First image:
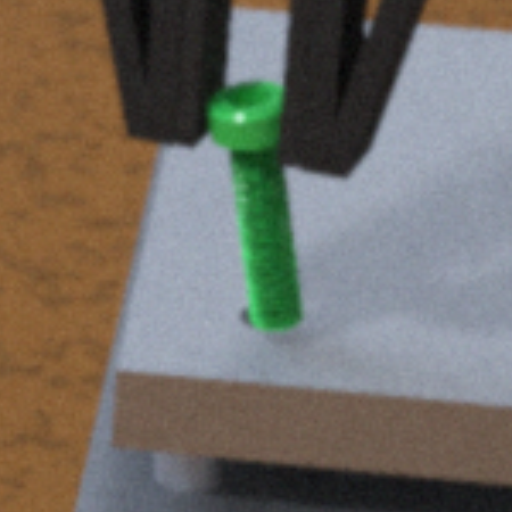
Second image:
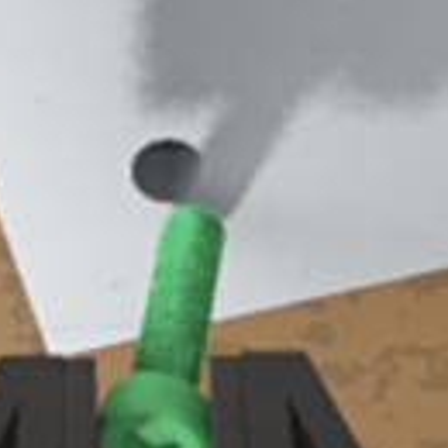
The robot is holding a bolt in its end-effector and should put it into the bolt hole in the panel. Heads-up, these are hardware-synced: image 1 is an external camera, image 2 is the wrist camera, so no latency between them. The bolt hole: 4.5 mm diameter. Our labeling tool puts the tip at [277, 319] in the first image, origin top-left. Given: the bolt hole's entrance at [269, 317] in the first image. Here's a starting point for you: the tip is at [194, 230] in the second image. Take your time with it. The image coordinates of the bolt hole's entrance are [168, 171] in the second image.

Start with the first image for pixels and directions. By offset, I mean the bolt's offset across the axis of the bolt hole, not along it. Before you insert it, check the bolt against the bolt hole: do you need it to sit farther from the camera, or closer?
Farther

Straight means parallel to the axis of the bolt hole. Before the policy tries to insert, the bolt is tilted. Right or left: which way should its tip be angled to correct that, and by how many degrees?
Left, 10 degrees

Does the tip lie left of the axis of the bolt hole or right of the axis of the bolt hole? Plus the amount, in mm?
Right, 0.6 mm

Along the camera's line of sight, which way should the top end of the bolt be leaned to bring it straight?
Away from the camera

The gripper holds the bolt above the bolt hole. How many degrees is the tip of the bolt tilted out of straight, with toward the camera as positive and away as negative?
-5°
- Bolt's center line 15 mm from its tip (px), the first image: [254, 139]
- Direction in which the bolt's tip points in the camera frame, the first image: [0.12, 0.91, 0.39]
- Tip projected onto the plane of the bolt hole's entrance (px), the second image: [193, 216]
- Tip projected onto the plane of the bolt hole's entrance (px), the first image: [276, 338]

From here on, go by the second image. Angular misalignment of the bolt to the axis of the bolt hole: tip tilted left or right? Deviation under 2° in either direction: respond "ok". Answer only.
Right

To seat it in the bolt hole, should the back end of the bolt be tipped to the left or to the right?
right
